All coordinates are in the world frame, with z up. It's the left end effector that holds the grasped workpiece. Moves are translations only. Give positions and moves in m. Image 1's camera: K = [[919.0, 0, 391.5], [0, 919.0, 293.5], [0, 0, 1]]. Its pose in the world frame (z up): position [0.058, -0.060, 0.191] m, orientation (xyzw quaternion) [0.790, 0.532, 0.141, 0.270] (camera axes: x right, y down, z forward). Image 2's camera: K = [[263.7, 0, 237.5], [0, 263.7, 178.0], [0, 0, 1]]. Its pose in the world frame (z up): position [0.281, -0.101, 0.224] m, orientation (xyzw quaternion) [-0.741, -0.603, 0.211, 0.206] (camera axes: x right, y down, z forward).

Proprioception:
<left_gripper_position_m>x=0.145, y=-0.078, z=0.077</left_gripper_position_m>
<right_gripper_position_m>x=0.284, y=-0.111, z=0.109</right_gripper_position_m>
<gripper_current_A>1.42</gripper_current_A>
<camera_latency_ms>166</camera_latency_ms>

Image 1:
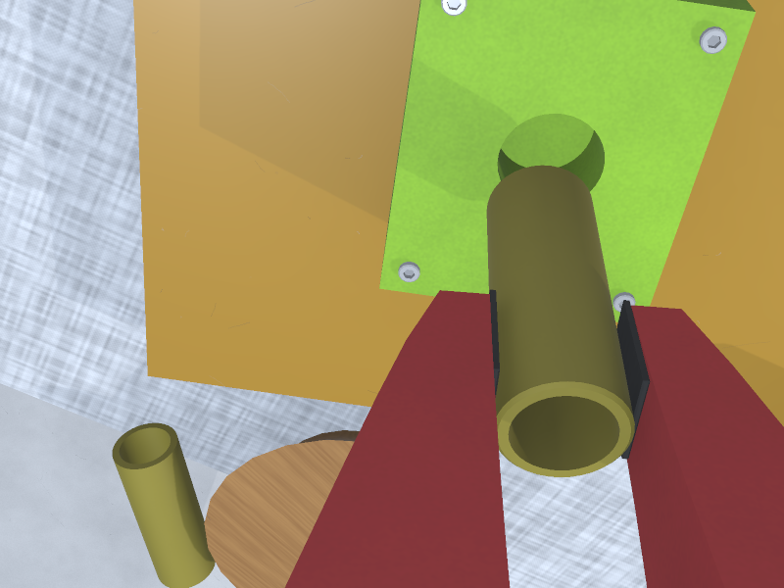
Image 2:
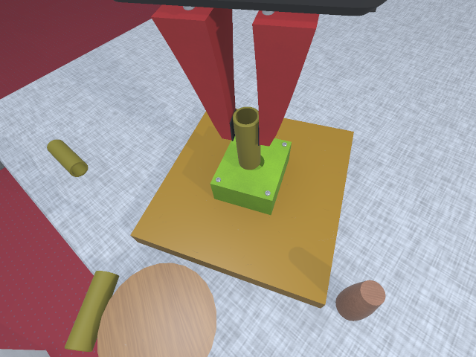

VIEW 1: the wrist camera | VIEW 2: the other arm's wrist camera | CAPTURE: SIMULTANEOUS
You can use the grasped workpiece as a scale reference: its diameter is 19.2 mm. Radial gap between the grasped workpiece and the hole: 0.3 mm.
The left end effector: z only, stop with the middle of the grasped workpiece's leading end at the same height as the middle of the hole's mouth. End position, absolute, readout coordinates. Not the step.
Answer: x=0.145, y=-0.078, z=0.069
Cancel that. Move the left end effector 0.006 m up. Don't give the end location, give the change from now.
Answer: x=0.000, y=0.000, z=0.006
